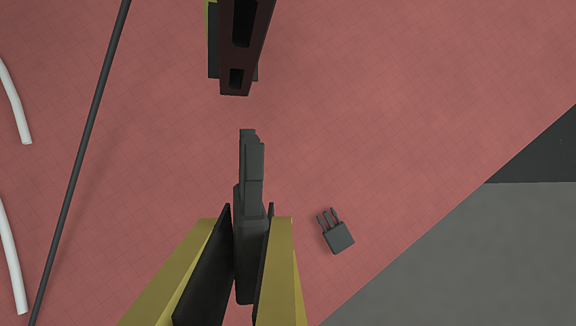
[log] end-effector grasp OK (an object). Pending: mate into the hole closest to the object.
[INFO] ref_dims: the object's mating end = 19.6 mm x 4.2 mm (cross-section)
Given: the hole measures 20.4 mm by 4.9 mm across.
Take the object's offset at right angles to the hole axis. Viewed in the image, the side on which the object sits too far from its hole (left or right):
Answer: Right
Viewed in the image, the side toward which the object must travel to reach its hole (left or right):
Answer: Left
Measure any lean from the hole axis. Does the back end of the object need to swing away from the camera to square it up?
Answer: No
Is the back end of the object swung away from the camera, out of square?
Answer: Yes
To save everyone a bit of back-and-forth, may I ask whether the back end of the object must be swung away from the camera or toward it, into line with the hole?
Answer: Toward
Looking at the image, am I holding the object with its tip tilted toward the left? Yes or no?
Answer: No
